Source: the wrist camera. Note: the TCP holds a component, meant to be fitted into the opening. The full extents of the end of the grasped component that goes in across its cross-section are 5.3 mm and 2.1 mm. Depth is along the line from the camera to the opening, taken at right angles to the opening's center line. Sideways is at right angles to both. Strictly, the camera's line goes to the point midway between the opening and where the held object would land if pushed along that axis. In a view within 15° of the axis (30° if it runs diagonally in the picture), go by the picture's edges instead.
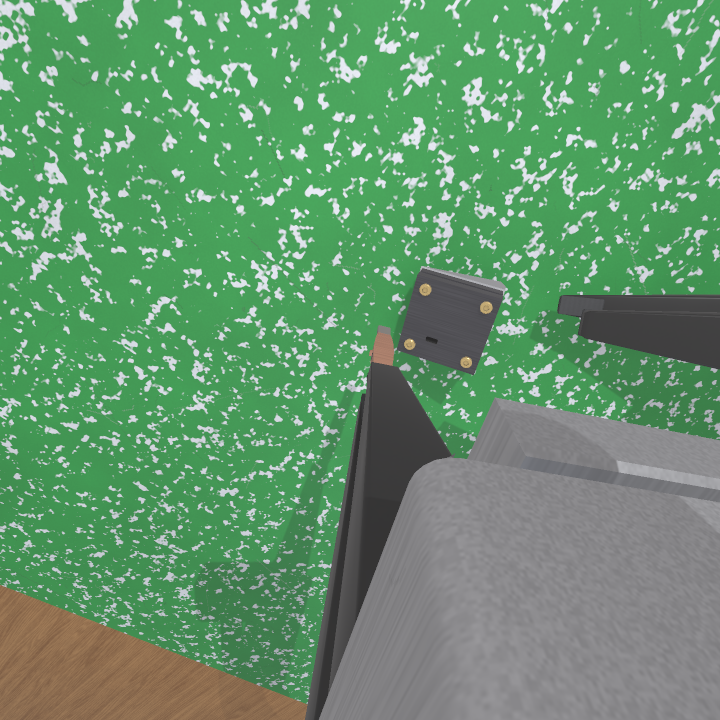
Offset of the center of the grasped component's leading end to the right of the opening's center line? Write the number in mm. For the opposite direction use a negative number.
-20.9
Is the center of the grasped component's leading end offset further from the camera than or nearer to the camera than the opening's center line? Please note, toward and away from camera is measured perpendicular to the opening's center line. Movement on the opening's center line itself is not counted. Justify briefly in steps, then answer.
Tip at [384, 328], opening at [431, 340]
Gap along the axis ≈ 29.8 mm
Pushed straight in, it lands at [399, 307]
Its miss has a component of 12.7 px nearer to the camera
Scale that way ≈ 1.97 px/mm
Offset = 12.7 / 1.97 = 6.4 mm
So: nearer
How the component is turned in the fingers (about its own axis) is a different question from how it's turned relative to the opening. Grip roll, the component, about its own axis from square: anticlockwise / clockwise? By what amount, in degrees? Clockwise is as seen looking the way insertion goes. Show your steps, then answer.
Across its tip, its midline runs from [377, 327] to [390, 330]
Square in the fingers, that would run from [377, 327] to [390, 330]
So it's rolled about 0°
So: 0°
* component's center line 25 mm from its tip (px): [382, 356]
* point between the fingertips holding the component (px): [377, 387]
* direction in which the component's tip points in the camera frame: [0.08, -0.47, 0.88]
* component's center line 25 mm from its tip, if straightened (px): [367, 351]
